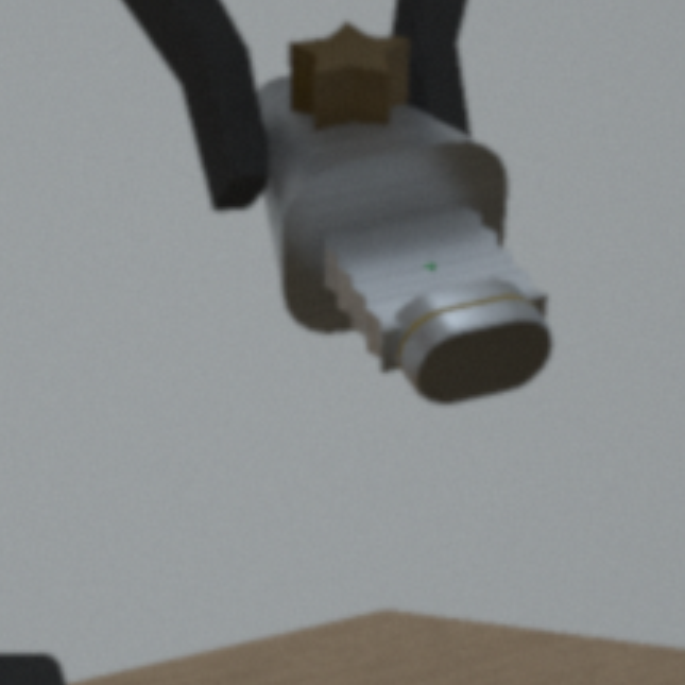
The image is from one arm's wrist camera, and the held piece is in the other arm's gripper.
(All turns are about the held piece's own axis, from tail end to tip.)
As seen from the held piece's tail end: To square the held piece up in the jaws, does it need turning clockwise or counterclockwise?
counterclockwise

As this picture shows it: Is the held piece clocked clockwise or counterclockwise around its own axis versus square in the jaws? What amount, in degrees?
9.1 deg counterclockwise

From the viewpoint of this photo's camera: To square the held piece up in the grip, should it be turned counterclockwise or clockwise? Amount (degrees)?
9.1 deg clockwise

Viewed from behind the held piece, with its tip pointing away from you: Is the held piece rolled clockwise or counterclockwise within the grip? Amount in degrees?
9.1 deg clockwise
